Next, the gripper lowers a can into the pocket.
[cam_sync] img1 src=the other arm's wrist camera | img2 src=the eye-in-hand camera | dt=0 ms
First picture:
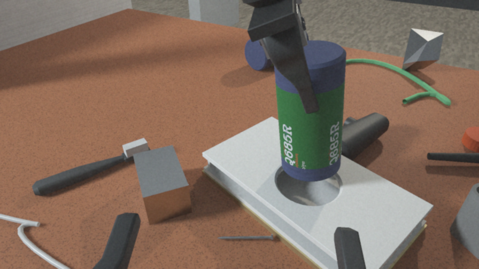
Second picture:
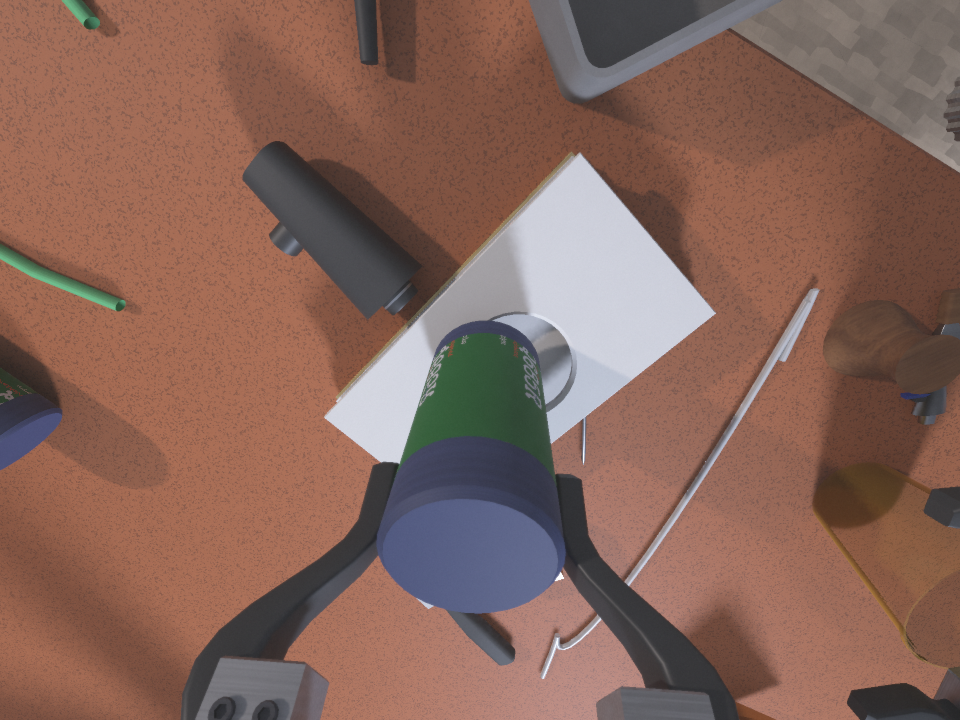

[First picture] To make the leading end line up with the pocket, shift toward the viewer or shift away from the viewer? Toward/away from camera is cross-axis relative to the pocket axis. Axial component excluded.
Toward
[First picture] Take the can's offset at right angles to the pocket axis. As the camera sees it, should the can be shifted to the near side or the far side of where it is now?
the near side
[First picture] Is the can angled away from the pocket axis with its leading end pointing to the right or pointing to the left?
Right
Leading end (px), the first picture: [310, 163]
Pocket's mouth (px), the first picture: [308, 180]
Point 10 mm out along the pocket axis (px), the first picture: [309, 171]
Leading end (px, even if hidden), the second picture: [486, 367]
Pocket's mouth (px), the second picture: [517, 368]
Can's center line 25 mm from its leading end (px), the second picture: [483, 400]
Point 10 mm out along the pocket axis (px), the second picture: [518, 377]
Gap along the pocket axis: 5 mm
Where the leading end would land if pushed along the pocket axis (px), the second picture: [486, 362]
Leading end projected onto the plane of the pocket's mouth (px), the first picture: [309, 169]
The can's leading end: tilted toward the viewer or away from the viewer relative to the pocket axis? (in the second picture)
Toward
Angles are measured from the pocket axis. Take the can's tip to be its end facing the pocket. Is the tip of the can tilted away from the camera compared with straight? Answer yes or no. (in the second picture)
no
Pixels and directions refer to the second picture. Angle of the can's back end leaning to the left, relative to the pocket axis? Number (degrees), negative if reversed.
+1
